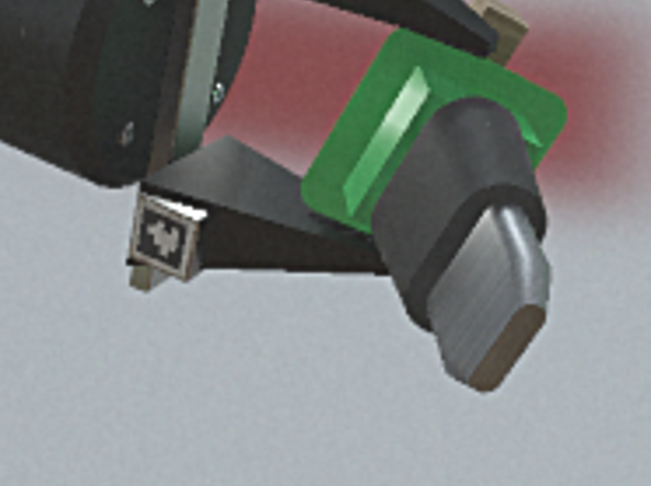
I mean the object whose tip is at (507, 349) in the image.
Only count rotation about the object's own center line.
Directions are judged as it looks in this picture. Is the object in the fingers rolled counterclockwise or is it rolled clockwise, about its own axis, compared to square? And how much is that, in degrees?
16.7° clockwise
